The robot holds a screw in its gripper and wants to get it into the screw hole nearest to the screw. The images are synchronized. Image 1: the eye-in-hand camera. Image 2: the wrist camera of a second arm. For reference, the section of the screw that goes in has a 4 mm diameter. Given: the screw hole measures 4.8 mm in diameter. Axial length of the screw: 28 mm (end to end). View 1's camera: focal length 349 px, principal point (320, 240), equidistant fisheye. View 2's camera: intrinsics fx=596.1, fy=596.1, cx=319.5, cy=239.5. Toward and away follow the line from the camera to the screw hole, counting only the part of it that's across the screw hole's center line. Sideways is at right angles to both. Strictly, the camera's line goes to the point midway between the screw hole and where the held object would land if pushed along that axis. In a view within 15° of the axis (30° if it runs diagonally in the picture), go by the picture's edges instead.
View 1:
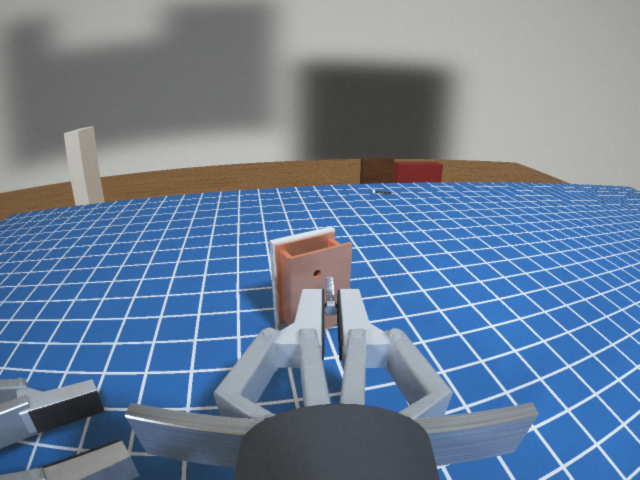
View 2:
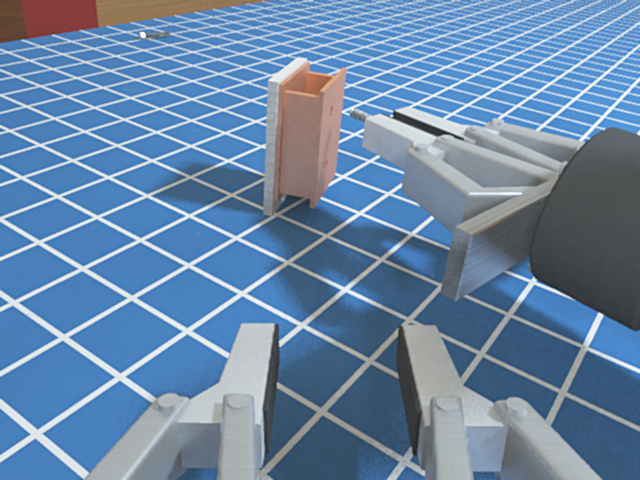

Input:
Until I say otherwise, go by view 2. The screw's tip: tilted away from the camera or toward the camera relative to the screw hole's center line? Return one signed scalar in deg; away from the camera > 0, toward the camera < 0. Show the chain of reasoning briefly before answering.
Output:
If it were straight, the screw would be seen about 80° from end-on
It's seen about 50° from end-on
Its rear end leans 80 - 50 = 30° toward the camera, so its tip points away from the camera
Answer: +30
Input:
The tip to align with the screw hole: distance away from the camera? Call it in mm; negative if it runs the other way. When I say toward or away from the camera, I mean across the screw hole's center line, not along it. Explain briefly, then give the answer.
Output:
View 2: tip at (352, 112), screw hole at (331, 111)
View 1: tip at (329, 279), screw hole at (317, 273)
Let g be the gap along the axis, d the offset away from view 2's camera, and s the offset downward in view 2
s ≈ -1.0 mm
In view 2 it looks 9.4 mm out along the axis: 0.98 g + 0.21 d = 9.4
In view 1 it looks 7.1 mm out along the axis: 0.67 g + 0.65 d + 0.35 s = 7.1
Solving: g = 9.2 mm, d = 2.0 mm
Answer: -2.0
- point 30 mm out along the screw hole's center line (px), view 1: (348, 300)
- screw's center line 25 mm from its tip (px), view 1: (330, 306)
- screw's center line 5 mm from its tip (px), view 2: (360, 116)
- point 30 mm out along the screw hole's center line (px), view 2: (398, 122)
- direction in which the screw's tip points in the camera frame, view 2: [-0.68, -0.43, 0.60]
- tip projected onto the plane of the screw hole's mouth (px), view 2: (332, 109)
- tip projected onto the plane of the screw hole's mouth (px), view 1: (320, 272)
